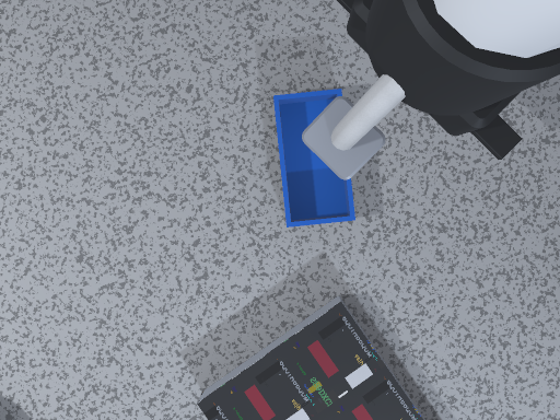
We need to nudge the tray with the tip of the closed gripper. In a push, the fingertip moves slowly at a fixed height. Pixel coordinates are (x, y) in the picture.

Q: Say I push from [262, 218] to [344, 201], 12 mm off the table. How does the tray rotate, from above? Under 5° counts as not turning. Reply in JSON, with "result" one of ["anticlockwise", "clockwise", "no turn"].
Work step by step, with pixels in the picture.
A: In the picture, it goes mostly right.
The center of mass is at [313, 158].
The push's line passes below the center of mass.
Pushing right, below the center of mass, turns it counterclockwise.
Answer: {"result": "anticlockwise"}
